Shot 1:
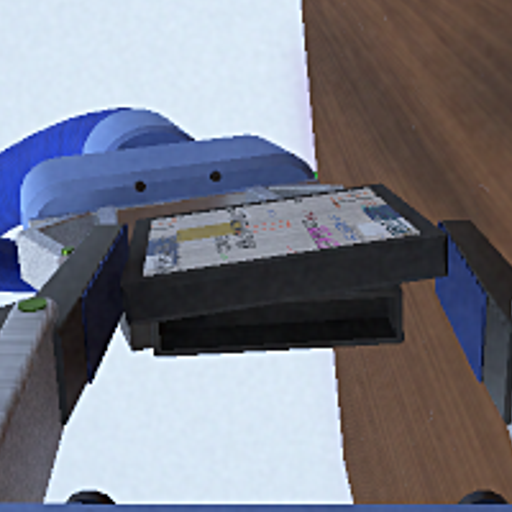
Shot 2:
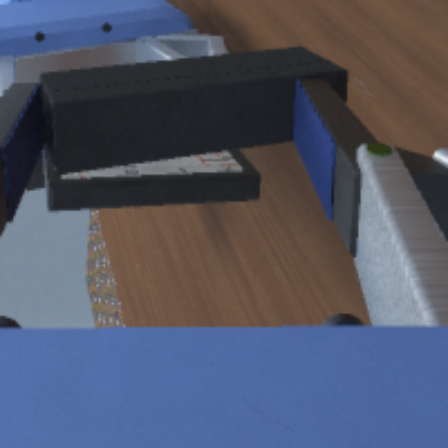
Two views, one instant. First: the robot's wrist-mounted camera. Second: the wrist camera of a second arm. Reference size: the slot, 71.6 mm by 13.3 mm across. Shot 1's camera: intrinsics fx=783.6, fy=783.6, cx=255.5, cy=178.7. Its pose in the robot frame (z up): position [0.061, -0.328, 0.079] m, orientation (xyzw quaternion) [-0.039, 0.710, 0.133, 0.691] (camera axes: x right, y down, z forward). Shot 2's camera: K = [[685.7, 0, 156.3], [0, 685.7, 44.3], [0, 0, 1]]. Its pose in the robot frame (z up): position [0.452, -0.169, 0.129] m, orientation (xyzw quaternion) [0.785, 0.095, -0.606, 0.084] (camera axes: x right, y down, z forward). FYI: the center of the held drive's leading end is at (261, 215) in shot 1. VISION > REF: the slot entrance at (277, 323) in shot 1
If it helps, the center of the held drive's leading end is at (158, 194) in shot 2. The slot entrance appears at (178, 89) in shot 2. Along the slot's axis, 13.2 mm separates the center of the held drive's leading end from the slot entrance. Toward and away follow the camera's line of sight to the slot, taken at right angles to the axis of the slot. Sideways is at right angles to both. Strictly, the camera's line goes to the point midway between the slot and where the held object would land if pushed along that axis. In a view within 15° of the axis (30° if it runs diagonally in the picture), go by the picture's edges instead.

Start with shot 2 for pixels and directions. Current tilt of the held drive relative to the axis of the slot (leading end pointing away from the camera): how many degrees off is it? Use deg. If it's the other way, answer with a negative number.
-5

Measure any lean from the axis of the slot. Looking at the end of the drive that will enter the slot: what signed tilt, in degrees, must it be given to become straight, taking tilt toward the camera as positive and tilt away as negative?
-5°

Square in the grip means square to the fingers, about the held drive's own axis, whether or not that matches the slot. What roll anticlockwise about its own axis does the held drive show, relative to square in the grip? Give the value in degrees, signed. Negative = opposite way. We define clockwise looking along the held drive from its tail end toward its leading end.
+7

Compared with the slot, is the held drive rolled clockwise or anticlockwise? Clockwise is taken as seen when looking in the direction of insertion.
Anticlockwise

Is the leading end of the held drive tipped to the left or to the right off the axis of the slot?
Left

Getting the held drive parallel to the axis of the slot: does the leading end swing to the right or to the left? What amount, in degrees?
3° right

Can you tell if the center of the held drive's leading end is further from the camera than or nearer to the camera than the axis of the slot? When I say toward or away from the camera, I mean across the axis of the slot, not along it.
Further

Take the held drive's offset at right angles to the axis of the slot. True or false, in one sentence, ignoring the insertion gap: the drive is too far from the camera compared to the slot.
True, it is too far from the camera.
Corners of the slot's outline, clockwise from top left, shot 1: (156, 310), (395, 296), (396, 337), (160, 350)
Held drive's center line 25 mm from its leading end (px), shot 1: (271, 239)
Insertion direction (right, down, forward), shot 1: [0.00, -0.25, 0.97]
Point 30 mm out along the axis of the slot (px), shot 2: (148, 60)
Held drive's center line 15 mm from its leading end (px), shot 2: (149, 175)
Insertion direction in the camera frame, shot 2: [0.29, 0.25, -0.92]
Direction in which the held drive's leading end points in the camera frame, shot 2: [0.20, 0.21, -0.96]
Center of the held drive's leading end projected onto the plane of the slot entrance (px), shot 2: (171, 215)
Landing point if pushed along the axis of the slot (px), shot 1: (261, 202)
